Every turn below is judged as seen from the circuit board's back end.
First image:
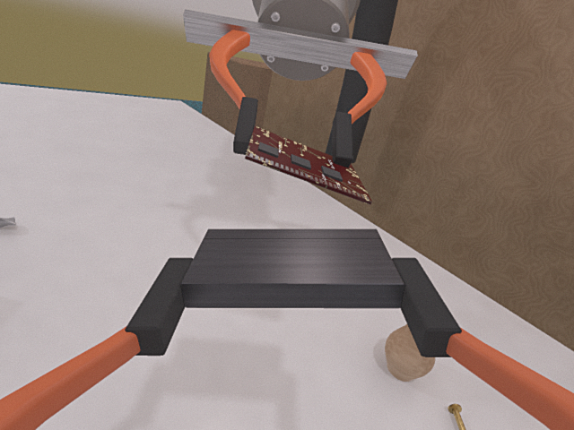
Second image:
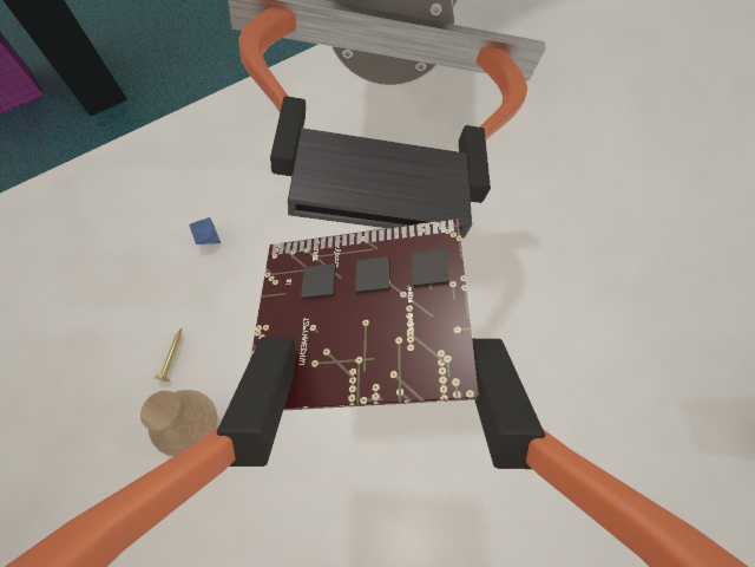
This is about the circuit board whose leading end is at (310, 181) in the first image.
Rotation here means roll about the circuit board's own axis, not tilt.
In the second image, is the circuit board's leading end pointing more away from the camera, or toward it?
Away
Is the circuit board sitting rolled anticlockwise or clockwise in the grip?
Anticlockwise
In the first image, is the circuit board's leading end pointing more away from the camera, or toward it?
Toward
